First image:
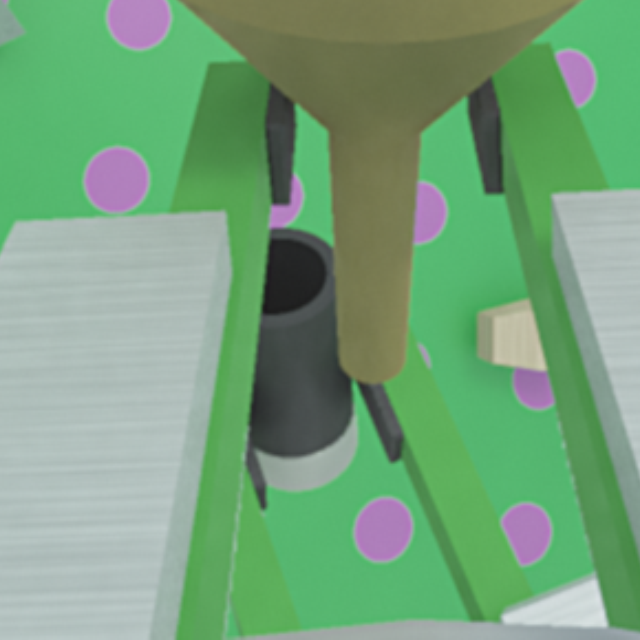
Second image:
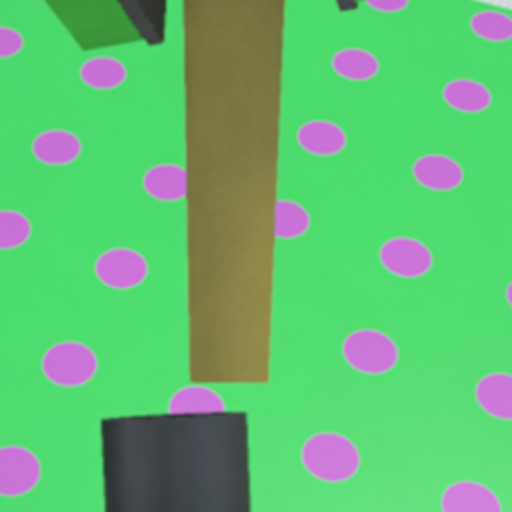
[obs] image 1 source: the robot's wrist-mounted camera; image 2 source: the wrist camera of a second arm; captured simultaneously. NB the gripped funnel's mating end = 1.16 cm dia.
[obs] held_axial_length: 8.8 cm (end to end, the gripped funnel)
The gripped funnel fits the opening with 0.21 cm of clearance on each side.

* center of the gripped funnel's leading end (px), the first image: [372, 356]
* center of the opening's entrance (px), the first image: [276, 275]
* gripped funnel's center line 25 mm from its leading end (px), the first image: [373, 229]
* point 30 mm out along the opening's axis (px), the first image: [256, 128]
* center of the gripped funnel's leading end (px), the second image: [228, 382]
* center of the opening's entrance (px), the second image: [173, 415]
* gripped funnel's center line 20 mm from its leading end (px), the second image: [231, 209]
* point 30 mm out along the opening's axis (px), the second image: [163, 196]
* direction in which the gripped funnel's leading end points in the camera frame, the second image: [0.00, 1.00, 0.09]
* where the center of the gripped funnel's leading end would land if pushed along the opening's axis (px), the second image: [230, 419]
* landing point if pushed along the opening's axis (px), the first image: [374, 376]
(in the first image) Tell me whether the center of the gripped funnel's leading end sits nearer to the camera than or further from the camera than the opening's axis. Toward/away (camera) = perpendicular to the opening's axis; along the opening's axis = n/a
nearer
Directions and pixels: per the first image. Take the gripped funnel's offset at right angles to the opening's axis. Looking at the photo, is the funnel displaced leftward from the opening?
No
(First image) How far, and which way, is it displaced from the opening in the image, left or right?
12.7 mm right
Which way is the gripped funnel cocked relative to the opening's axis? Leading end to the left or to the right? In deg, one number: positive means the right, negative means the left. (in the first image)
-3
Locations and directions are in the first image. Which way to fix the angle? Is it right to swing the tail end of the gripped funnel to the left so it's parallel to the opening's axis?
yes
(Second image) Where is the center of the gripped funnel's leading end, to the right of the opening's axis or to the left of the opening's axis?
right
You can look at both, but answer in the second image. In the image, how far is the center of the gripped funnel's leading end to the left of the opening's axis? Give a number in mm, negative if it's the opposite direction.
-7.2
